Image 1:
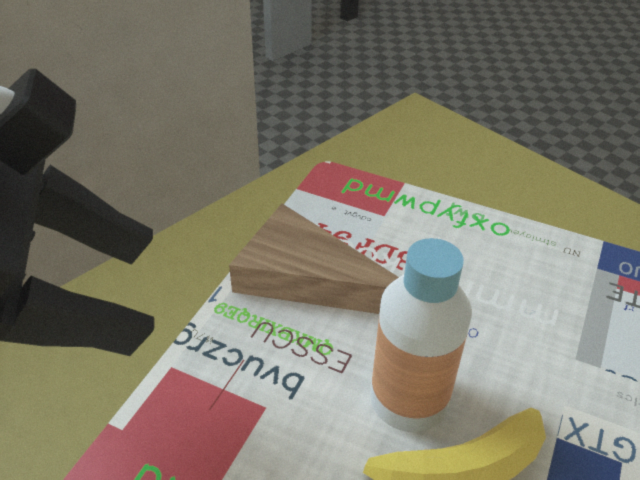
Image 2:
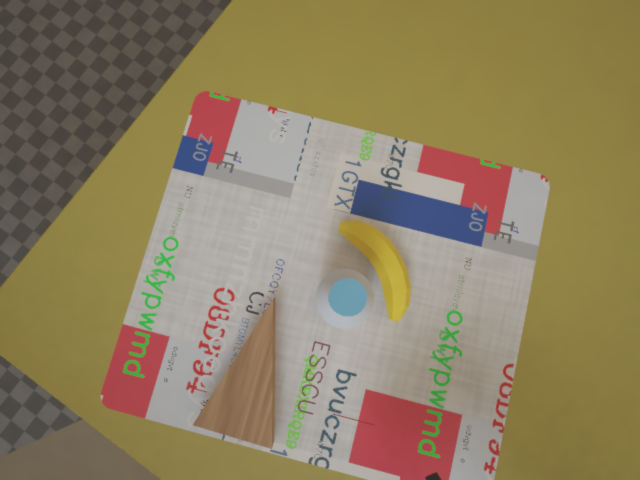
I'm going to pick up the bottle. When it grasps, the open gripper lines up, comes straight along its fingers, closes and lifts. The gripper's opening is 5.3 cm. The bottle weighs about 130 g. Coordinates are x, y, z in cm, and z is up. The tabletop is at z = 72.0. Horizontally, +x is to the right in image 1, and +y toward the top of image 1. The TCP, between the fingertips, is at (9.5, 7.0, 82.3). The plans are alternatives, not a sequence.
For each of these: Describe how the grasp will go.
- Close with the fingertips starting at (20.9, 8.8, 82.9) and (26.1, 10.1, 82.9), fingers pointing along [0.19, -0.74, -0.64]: A finger catches its edge, and pushes it aside.
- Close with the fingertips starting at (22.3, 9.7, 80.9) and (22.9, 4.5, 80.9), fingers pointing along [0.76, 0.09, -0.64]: It slips out as the fingers close.
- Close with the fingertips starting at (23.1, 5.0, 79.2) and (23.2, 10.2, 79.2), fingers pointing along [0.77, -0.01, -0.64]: It's held firmly, and lifts cleanly.
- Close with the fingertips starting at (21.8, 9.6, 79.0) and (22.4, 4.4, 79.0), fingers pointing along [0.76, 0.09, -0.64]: It slips out as the fingers close.
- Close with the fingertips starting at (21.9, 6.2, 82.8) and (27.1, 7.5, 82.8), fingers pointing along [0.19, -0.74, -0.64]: It's held firmly, and lifts cleanly.
